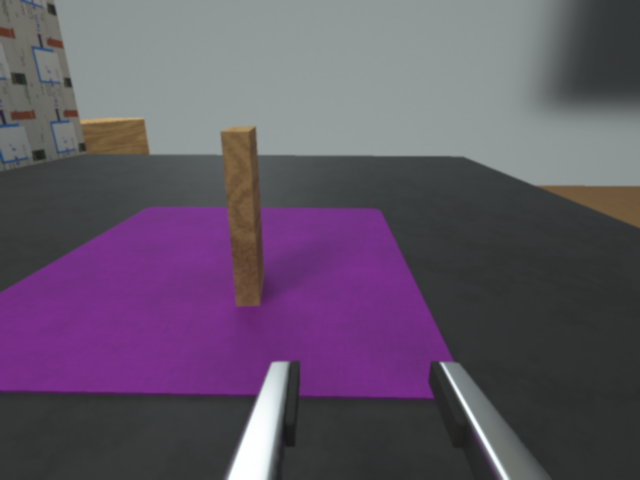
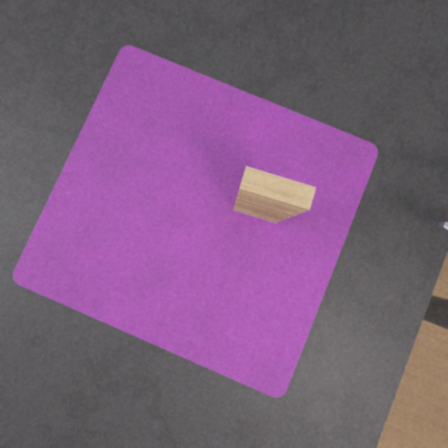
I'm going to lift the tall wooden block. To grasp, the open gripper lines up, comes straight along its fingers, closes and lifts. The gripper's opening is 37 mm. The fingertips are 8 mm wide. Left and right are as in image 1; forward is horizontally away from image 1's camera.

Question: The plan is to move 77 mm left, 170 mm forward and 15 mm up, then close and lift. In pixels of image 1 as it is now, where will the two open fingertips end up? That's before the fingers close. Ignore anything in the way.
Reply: (202, 188) and (254, 188)

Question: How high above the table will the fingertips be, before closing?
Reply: 72 mm

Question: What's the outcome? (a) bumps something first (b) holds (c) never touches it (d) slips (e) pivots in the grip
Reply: a
